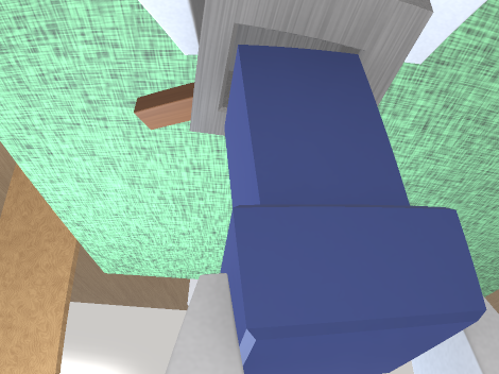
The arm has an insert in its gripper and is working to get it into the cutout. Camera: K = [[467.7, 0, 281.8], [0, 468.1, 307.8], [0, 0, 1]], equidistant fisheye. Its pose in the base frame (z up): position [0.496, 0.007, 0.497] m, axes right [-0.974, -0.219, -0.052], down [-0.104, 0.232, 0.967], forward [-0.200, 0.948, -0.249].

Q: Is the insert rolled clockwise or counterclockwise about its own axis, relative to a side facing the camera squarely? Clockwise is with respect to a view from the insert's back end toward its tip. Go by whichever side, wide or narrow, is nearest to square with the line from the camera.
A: Clockwise
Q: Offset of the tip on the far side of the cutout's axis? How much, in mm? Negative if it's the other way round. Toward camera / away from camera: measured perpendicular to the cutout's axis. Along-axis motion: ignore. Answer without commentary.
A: -0.4
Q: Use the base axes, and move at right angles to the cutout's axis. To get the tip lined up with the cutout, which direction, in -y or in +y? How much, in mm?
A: +y, 0.4 mm
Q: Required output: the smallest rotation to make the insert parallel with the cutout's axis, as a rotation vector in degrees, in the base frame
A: [-2, 10, 1]
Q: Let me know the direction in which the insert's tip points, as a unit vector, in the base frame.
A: [0.17, 0.12, -0.98]
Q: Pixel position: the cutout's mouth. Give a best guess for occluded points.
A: [286, 81]
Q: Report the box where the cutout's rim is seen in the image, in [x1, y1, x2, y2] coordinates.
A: [221, 26, 360, 127]
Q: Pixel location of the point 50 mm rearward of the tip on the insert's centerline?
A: [337, 346]
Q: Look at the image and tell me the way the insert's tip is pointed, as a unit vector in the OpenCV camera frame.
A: [-0.14, -0.93, 0.33]
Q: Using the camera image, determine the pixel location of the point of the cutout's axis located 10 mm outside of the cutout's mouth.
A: [284, 118]
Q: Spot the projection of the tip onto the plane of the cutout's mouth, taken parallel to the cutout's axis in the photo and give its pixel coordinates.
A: [286, 79]
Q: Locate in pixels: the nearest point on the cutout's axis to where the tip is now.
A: [285, 88]
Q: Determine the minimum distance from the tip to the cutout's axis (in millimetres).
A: 0.4 mm
